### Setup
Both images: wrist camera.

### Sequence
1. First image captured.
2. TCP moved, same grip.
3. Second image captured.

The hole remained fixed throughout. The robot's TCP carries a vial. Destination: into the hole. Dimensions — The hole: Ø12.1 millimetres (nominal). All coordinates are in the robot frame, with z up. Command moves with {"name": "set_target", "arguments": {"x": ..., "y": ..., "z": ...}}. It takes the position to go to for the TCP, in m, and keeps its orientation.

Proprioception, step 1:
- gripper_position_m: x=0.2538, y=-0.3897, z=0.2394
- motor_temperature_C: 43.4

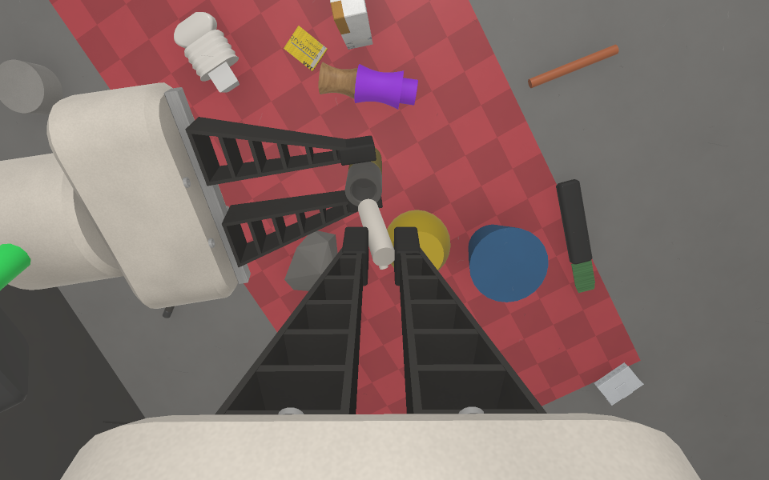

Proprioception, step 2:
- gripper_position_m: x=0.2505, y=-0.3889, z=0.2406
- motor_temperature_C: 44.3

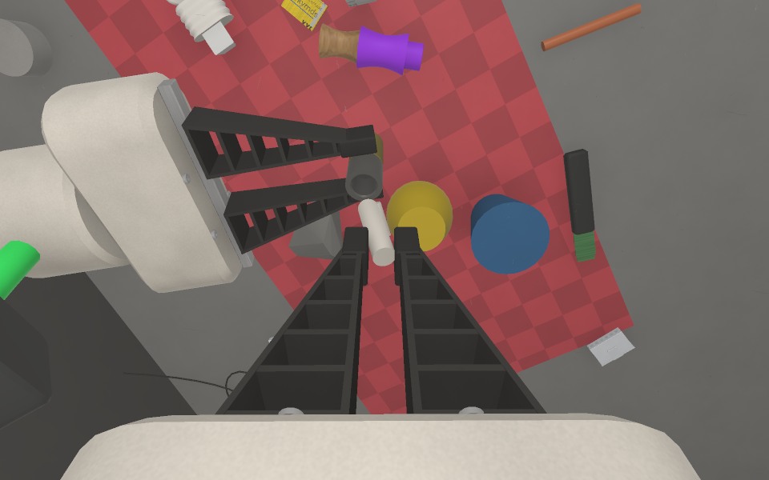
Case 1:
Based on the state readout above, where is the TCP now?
x=0.2505, y=-0.3889, z=0.2406
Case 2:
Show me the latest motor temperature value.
44.3 C
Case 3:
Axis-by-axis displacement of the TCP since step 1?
x=-0.0033, y=0.0008, z=0.0012
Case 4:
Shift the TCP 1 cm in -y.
{"name": "set_target", "arguments": {"x": 0.2505, "y": -0.3989, "z": 0.2406}}
